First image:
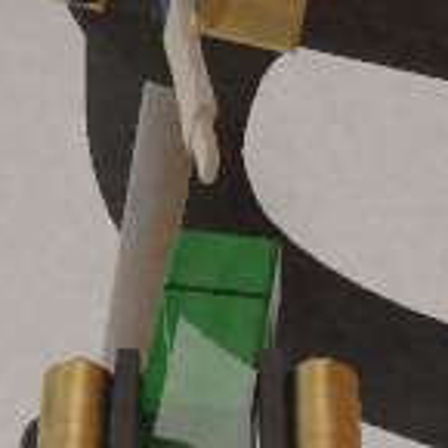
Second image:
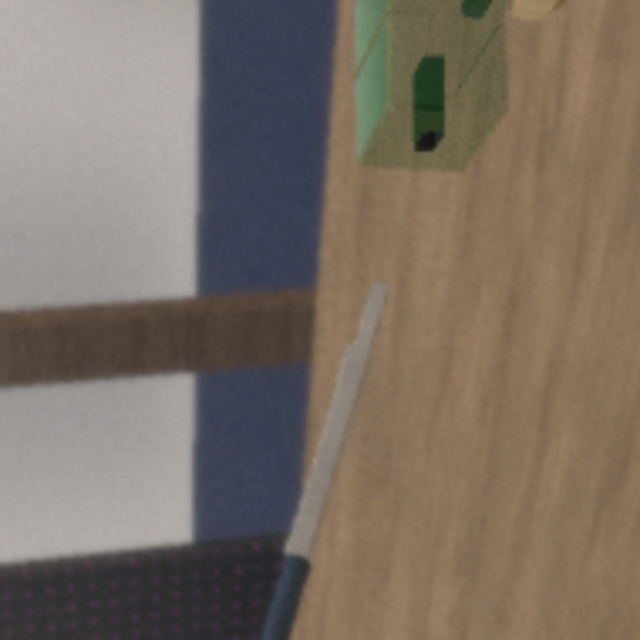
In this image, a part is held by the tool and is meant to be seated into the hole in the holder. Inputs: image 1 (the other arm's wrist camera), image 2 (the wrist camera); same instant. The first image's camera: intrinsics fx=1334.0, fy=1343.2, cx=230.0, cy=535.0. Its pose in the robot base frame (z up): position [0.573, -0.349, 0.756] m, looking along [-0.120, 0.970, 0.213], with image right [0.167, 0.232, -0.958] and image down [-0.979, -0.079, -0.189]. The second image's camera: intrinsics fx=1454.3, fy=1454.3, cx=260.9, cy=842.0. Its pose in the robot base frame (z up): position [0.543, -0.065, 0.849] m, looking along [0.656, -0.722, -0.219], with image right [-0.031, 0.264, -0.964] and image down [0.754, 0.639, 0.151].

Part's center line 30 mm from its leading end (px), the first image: (174, 3)
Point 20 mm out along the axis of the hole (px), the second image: (430, 355)
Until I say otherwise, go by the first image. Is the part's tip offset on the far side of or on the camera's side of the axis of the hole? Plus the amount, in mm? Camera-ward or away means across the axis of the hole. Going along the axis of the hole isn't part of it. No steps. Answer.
Camera's side, 1.6 mm
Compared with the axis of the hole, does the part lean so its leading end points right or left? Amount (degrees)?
Right, 18°
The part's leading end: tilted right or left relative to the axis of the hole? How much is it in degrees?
Right, 18°
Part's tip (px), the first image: (210, 171)
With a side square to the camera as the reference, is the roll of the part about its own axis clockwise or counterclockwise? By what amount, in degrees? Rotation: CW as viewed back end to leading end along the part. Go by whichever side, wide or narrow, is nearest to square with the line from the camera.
Hard to tell from this view: probably between 4° counterclockwise and 34° counterclockwise. I'd look again from closer, or from another side.
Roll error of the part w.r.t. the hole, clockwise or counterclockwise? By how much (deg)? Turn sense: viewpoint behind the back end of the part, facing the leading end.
Can't tell exactly from this view: probably between 1° counterclockwise and 32° counterclockwise. A closer look or another angle would help.
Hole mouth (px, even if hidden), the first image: (229, 276)
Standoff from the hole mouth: 13.5 mm
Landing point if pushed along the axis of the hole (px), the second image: (379, 149)
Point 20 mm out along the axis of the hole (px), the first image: (254, 151)
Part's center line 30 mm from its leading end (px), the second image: (290, 590)
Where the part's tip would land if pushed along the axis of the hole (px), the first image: (191, 257)
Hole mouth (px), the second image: (428, 141)
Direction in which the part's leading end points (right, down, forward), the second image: [0.29, -0.96, -0.01]
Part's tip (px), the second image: (381, 292)
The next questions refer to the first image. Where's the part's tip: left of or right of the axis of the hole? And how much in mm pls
Left, 4.6 mm
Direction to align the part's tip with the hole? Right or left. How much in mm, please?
Right, 4.6 mm
